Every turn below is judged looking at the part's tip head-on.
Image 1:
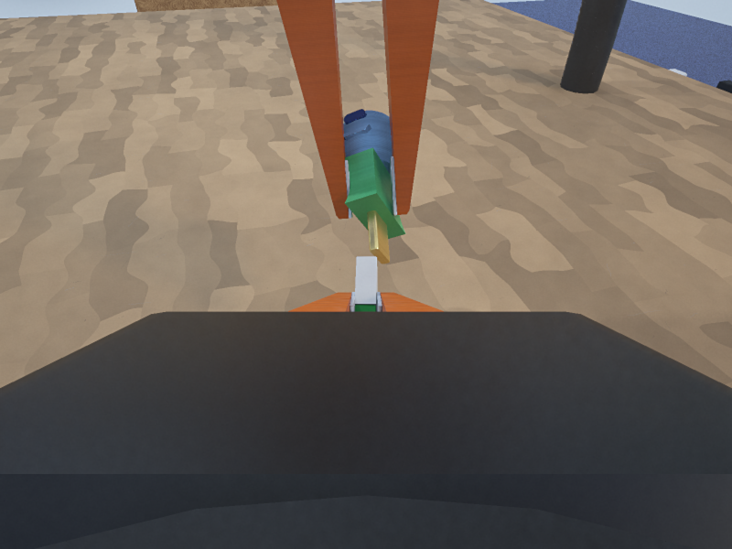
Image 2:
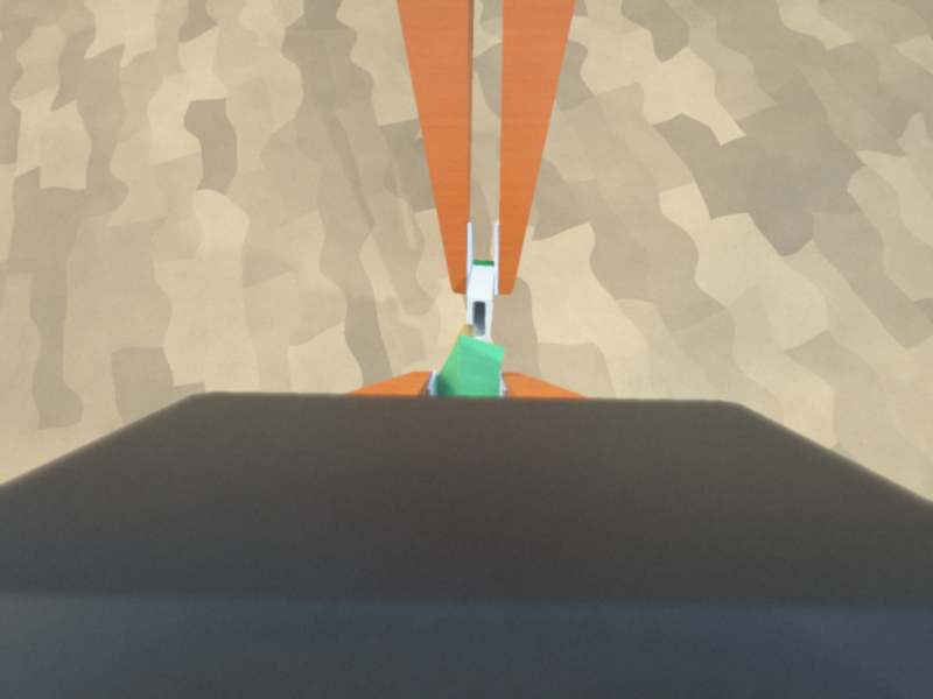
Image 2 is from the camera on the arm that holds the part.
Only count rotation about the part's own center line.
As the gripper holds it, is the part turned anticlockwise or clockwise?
Anticlockwise
